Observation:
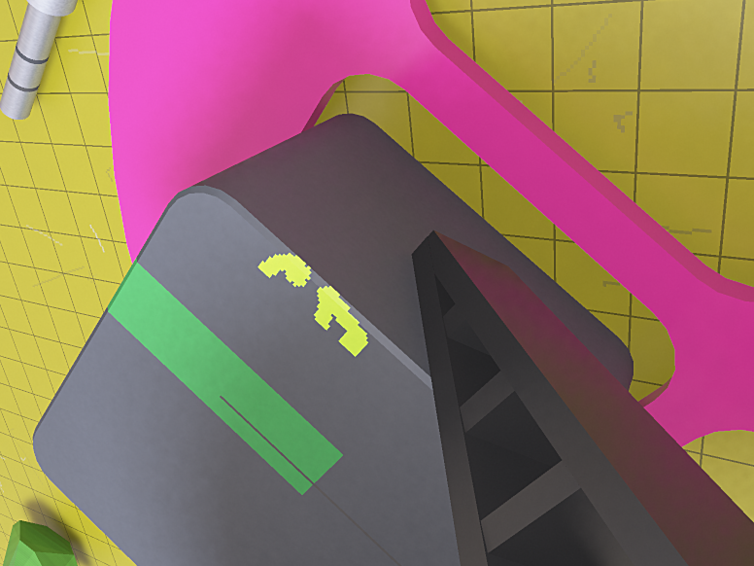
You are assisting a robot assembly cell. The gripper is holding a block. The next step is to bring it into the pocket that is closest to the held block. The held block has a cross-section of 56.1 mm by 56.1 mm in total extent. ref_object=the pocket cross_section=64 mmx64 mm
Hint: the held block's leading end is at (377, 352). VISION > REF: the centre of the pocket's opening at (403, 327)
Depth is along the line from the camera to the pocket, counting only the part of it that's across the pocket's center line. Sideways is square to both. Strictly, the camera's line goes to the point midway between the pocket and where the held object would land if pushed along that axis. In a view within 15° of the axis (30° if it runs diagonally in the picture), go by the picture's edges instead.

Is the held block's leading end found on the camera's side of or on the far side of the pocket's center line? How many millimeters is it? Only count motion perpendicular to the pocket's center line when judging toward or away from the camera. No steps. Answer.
camera's side, 0.1 mm
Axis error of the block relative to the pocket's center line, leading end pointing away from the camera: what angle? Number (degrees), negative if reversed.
11
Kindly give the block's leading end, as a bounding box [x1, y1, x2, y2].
[176, 100, 648, 556]
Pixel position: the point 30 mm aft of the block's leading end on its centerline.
(292, 447)
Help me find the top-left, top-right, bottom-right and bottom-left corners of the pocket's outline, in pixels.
(353, 43), (710, 364), (440, 538), (199, 303)
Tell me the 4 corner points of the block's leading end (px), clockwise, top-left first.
(345, 100), (648, 367), (403, 556), (176, 342)
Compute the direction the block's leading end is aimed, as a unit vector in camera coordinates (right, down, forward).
[0.48, -0.41, 0.77]
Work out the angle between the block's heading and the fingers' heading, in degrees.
34°
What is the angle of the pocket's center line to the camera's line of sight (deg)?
42°
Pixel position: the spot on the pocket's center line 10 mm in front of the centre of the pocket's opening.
(372, 358)
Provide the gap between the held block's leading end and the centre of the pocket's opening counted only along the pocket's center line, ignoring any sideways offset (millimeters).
8.4 mm
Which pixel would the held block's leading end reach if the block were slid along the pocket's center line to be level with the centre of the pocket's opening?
(403, 326)
